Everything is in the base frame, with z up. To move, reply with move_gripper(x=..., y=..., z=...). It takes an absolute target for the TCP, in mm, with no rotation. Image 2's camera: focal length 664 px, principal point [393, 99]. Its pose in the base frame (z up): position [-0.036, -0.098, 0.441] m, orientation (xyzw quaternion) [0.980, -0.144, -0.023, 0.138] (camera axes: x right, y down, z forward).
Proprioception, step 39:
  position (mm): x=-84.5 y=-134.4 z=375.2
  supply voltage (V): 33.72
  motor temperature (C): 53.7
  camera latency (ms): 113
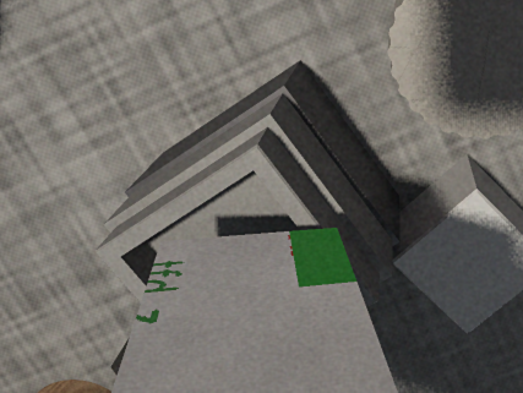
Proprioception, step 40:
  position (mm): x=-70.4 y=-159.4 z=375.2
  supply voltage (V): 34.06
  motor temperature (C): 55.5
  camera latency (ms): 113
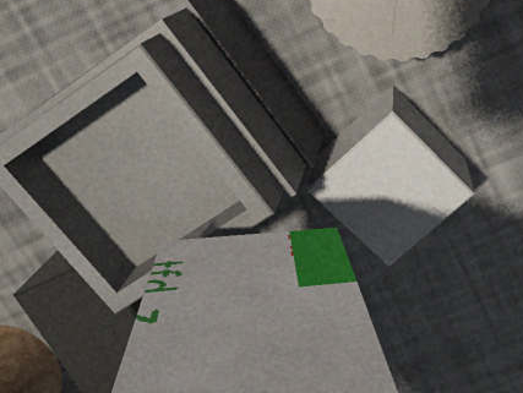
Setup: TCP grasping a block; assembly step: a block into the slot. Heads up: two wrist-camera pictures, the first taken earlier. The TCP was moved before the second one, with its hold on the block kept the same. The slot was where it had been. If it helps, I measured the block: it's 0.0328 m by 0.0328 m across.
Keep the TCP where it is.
move_gripper(x=-70.4, y=-159.4, z=375.2)
